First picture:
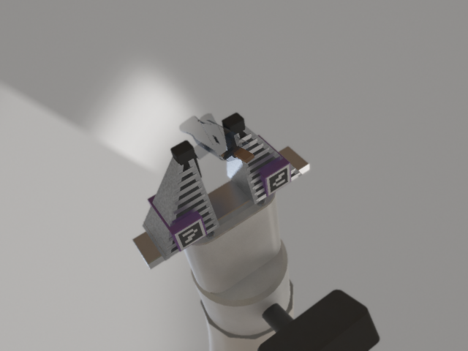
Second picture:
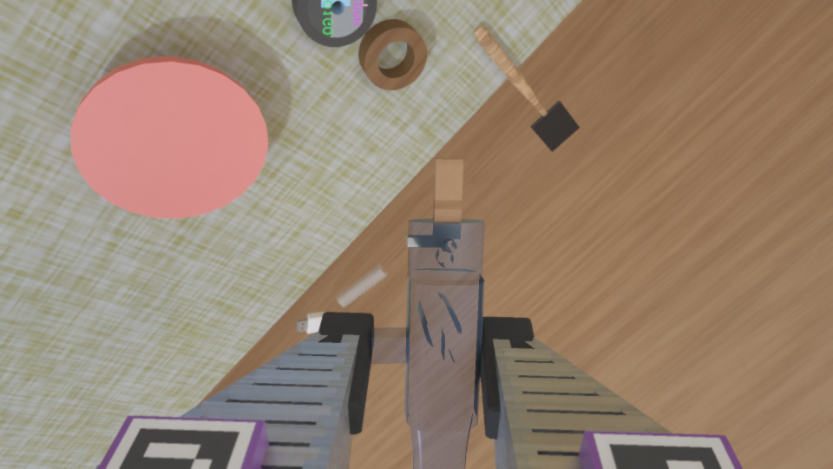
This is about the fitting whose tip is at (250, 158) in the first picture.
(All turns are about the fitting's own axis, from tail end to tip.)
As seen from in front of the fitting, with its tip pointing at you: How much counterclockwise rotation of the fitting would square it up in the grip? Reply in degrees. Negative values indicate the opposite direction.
-6.8
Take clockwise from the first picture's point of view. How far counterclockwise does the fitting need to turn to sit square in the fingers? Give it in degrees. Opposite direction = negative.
-6.8
